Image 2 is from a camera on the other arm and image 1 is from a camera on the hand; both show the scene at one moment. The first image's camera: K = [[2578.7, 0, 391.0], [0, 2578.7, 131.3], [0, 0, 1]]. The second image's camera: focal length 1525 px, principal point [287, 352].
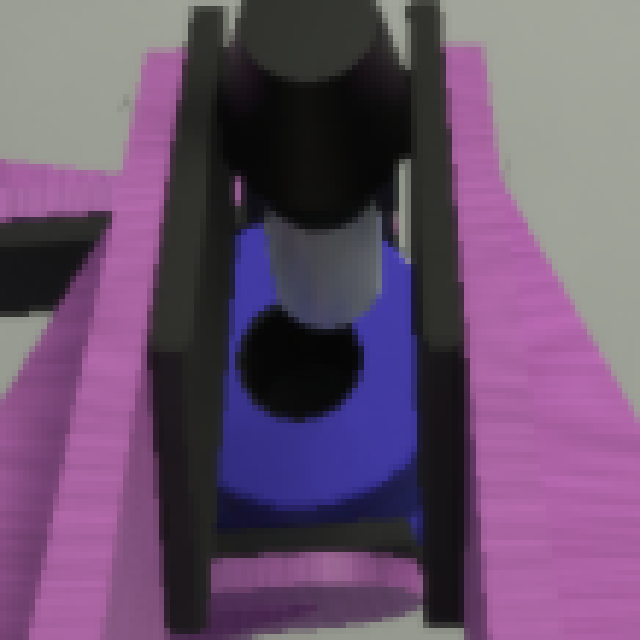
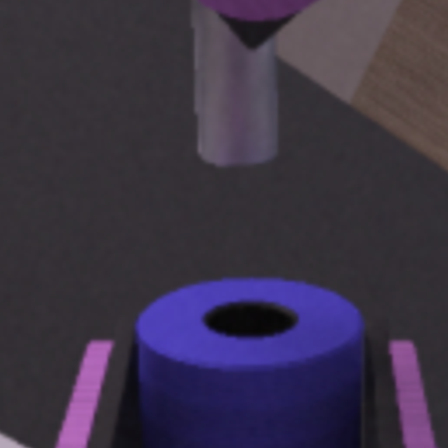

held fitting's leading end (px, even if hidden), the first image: [327, 276]
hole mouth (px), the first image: [299, 359]
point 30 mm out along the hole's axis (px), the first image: [268, 234]
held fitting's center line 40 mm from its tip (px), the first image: [310, 49]
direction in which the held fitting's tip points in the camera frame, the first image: [0.00, 0.38, 0.92]
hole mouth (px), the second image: [250, 318]
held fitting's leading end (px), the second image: [238, 155]
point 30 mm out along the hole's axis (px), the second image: [247, 30]
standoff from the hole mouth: 17 mm
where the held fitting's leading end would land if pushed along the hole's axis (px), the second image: [240, 306]
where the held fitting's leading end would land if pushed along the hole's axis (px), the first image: [340, 342]
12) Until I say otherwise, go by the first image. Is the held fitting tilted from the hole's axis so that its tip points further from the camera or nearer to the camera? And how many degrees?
nearer, 0.7 degrees
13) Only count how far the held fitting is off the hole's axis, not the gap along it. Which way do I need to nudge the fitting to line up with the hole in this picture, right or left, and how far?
Left, 3 mm
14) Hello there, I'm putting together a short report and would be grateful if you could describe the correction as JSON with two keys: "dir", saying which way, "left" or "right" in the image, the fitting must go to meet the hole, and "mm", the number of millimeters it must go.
{"dir": "left", "mm": 3}
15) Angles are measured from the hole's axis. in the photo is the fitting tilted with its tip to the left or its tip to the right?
left
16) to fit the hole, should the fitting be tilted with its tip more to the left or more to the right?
right
